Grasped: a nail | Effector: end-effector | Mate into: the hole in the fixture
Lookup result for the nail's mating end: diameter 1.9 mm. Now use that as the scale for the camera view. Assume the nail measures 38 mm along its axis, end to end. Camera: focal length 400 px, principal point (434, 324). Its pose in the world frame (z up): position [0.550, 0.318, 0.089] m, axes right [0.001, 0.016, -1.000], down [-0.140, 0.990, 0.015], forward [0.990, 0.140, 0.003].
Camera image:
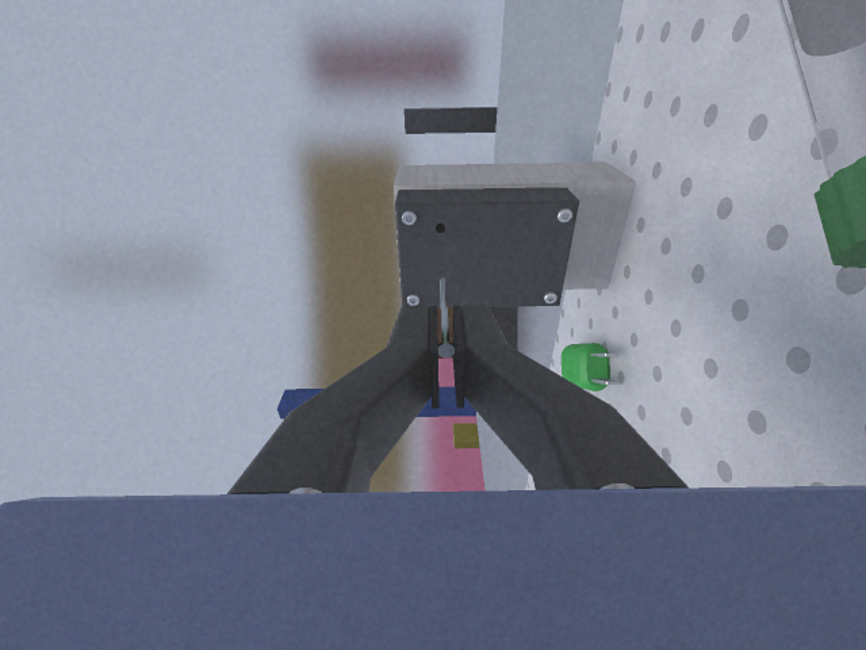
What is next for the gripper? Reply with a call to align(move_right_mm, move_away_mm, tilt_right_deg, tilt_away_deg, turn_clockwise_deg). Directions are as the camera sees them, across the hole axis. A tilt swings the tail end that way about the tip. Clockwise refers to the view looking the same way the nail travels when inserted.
align(0.2, 0.3, 0, 0, 0)
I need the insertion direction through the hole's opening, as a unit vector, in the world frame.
[0.90, -0.44, 0.00]
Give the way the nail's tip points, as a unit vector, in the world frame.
[0.90, -0.44, 0.00]
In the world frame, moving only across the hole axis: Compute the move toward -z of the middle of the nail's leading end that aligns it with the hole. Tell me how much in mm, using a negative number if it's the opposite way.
0.2
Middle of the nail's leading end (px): (442, 277)
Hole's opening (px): (440, 228)
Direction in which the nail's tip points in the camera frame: [-0.01, -0.56, 0.83]
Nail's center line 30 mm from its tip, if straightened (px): (445, 330)
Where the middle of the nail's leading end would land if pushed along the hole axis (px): (440, 227)
